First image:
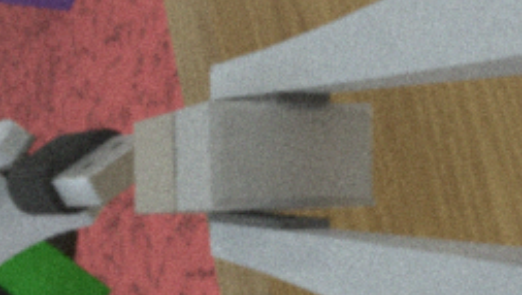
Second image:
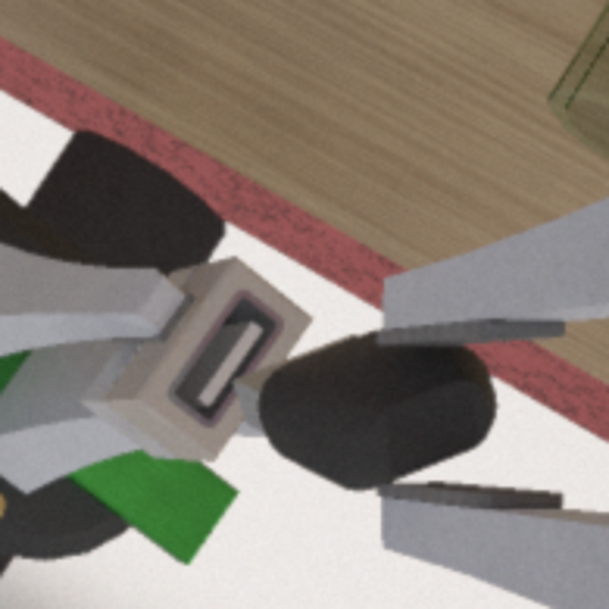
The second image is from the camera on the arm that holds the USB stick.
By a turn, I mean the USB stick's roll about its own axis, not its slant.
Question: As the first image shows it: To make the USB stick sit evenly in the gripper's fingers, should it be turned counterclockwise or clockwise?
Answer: Counterclockwise
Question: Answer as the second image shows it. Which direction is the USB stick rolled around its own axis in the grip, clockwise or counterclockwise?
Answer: Counterclockwise
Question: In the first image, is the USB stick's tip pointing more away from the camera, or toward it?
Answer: Toward
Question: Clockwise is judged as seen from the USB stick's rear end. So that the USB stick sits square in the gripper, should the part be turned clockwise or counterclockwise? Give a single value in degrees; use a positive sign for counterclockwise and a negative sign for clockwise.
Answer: -21
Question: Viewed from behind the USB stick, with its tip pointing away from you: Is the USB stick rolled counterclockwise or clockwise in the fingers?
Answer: Counterclockwise
